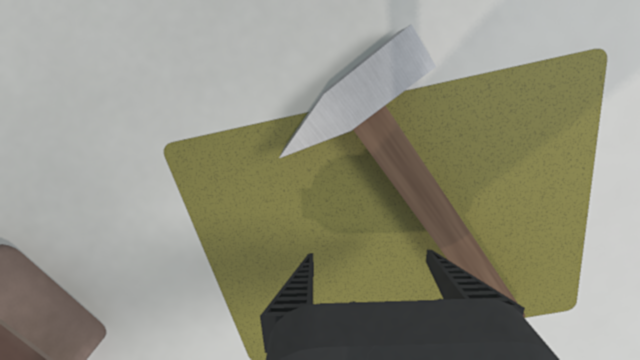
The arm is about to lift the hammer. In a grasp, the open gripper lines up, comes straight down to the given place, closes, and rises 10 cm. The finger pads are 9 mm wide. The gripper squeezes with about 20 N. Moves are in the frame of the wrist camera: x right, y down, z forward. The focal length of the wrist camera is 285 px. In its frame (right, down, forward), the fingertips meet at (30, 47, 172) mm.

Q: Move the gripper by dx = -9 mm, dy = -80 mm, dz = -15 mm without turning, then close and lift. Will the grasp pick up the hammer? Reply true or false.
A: false

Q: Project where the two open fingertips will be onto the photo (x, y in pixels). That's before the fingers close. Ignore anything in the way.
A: (295, 121) and (419, 117)

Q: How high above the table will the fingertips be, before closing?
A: 28 mm

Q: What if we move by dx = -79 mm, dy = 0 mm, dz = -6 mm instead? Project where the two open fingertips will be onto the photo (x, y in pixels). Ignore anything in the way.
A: (177, 262) and (294, 258)

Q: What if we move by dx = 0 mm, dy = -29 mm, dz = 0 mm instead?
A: (313, 211) and (426, 207)

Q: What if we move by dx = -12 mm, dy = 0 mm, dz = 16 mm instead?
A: (295, 252) and (398, 249)

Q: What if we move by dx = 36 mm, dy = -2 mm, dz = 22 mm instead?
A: (367, 246) and (467, 243)
